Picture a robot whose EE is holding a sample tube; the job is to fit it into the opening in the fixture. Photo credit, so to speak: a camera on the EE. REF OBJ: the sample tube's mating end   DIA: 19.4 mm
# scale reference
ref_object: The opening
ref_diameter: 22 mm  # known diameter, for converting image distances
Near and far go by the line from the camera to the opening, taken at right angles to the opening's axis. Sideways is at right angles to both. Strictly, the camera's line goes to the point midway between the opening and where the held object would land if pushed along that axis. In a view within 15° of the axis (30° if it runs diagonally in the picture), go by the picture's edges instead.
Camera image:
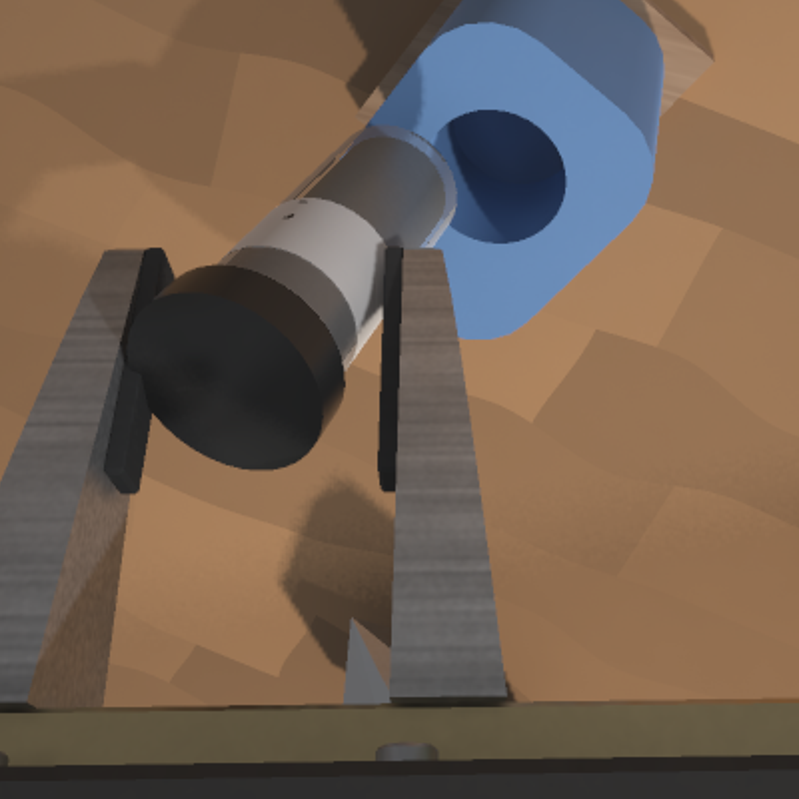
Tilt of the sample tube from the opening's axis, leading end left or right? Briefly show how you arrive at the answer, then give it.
Leading end at (396, 184)
50 mm back along its center line: (226, 381)
If it were straight, that would be at (275, 381)
The difference has a component of 44.2 px left
At about 9.48 px/mm, that's 44.2 / 9.48 = 4.7 mm
Its back end leans asin(4.7 / 50) = 5° that way, so its leading end points right
=> Right

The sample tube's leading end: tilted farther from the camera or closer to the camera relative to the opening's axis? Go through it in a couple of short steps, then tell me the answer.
If it were straight, the sample tube would be seen about 29° from end-on
It's seen about 34° from end-on
Its back end leans 34 - 29 = 5° farther from the camera, so its leading end points closer to the camera
=> Closer

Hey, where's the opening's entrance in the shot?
(493, 179)

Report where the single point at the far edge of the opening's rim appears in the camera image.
(462, 234)

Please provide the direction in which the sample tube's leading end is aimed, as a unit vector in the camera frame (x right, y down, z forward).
[0.31, -0.51, 0.80]

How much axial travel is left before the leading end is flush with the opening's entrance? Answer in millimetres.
6.3 mm

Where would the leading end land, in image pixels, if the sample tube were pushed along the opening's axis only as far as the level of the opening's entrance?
(407, 167)
